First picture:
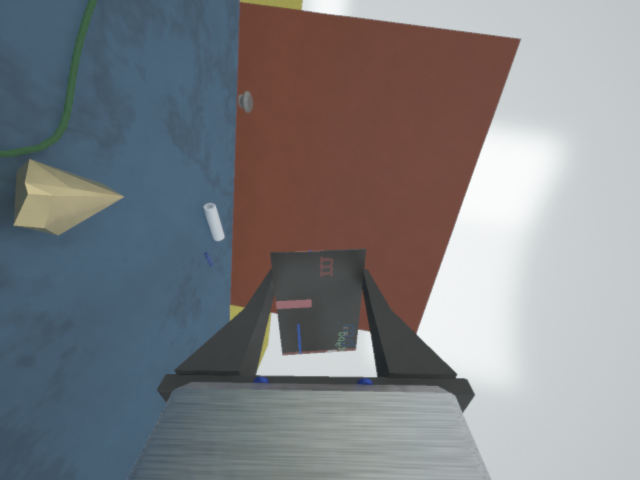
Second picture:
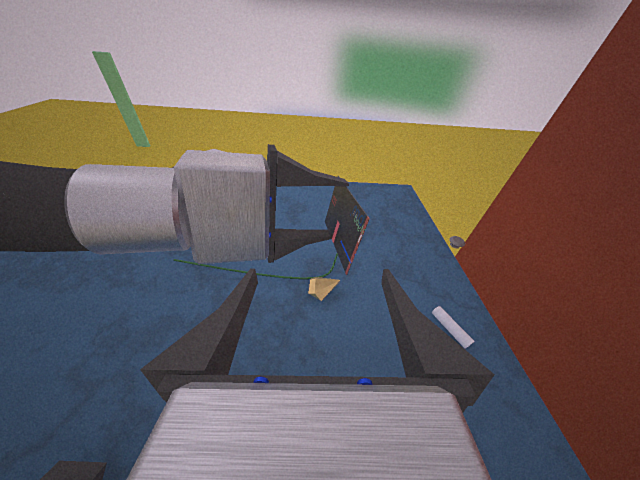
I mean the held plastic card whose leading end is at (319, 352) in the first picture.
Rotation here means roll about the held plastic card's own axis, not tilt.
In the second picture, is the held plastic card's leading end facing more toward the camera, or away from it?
toward
